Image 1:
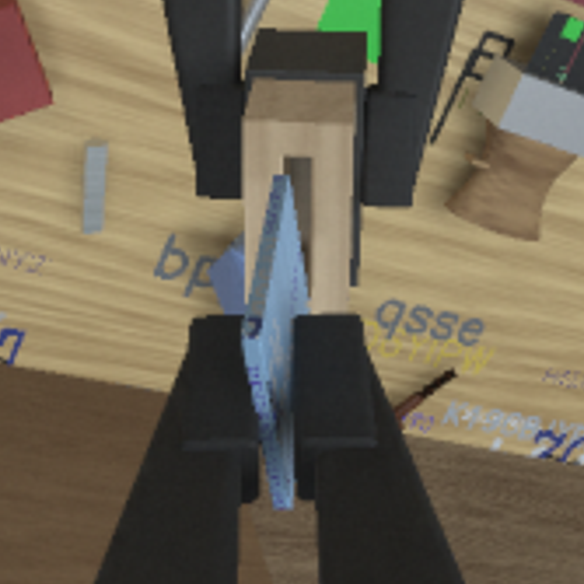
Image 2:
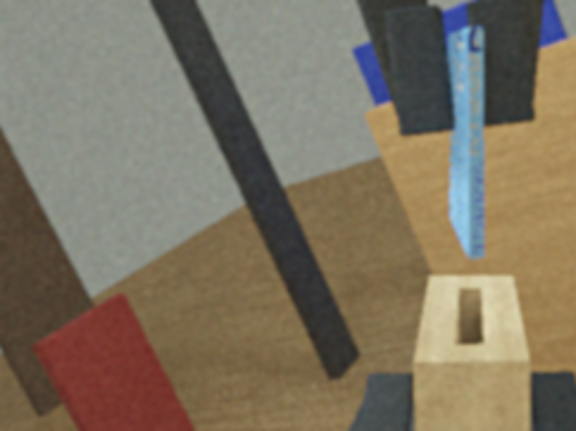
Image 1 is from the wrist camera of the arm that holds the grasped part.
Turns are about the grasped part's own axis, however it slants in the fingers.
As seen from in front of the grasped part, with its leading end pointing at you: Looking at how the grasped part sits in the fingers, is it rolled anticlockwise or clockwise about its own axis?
clockwise

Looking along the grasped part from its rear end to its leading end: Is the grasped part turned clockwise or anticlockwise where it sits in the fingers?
anticlockwise
